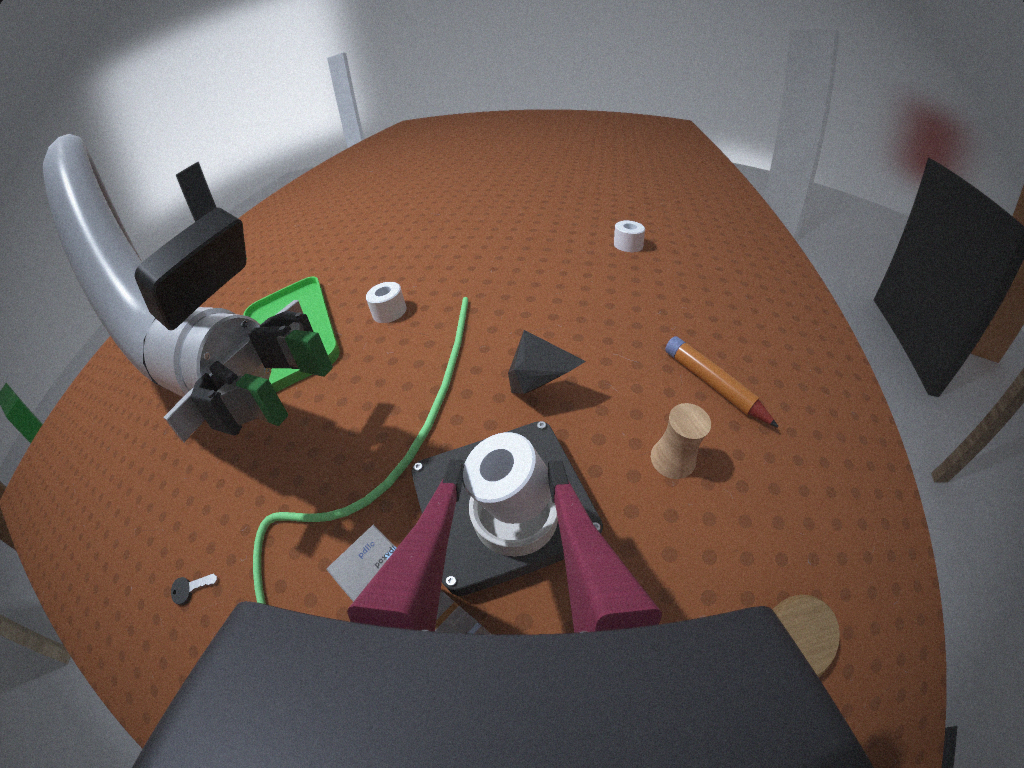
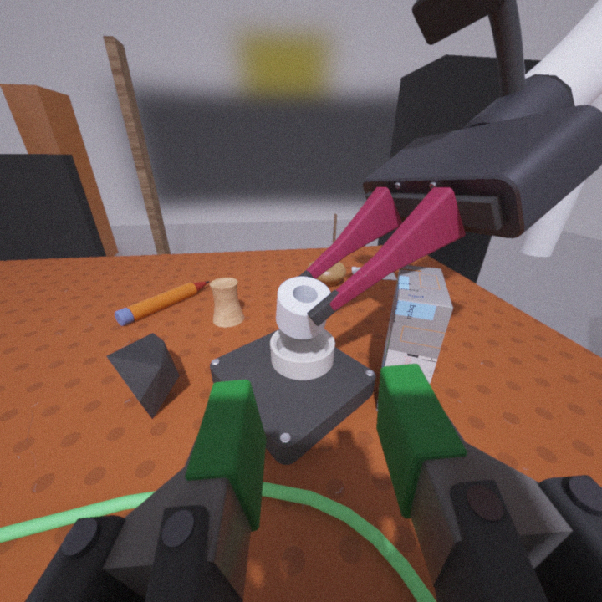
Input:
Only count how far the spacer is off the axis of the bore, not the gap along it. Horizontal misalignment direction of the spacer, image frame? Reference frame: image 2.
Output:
left
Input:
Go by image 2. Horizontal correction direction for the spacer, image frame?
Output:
right
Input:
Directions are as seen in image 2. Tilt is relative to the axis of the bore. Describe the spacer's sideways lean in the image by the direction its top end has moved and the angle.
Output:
Right, 6°
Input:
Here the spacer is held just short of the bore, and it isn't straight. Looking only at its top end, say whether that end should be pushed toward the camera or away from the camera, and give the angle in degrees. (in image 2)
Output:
Away from the camera, 18°
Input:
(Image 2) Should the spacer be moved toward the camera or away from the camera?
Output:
toward the camera
